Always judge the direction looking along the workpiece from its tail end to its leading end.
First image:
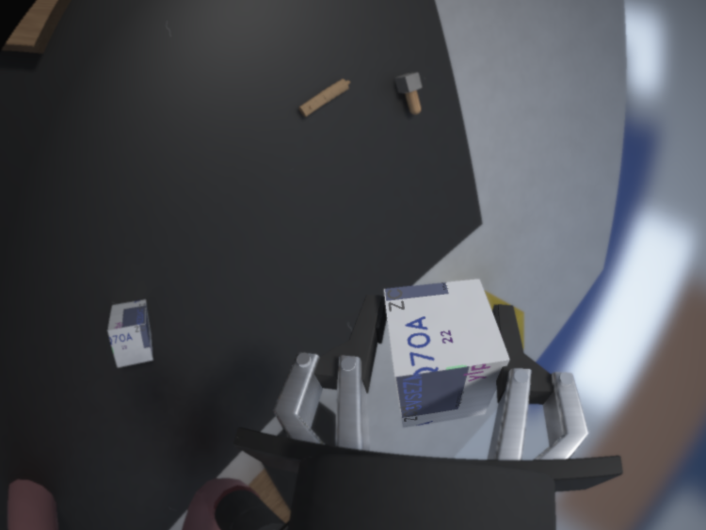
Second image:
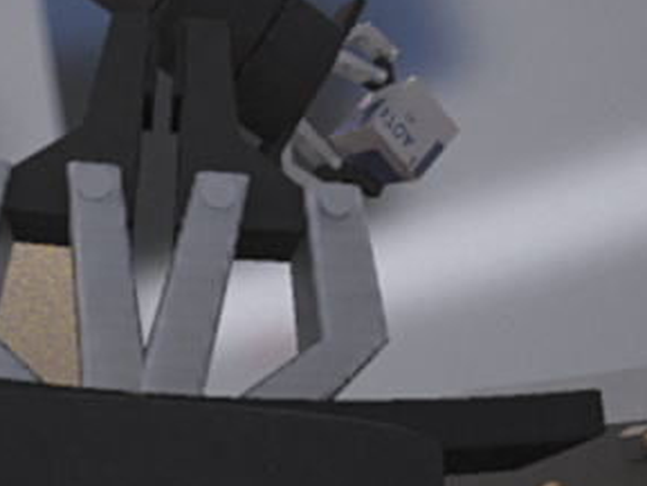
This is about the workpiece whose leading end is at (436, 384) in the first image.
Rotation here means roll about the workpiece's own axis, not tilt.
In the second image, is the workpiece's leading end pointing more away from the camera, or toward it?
toward
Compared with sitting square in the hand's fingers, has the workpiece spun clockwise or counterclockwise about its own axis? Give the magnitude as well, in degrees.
counterclockwise, 14 degrees
